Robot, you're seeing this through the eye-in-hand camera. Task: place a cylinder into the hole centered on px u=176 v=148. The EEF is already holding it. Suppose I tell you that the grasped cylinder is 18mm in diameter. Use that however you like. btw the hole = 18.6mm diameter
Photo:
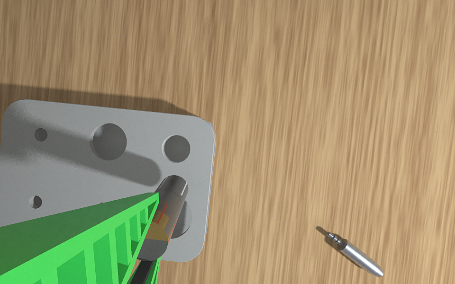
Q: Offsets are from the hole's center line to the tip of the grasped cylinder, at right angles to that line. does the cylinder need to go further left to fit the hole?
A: yes
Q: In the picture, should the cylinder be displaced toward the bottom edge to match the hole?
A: No
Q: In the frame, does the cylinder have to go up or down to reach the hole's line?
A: It has to go up in the frame.
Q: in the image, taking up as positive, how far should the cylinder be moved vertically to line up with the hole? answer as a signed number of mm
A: +24.9 mm
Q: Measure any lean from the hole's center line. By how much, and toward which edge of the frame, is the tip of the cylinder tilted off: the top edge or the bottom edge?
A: 8° toward the top edge
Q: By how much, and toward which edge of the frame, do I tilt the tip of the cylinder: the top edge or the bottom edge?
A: 8° toward the bottom edge
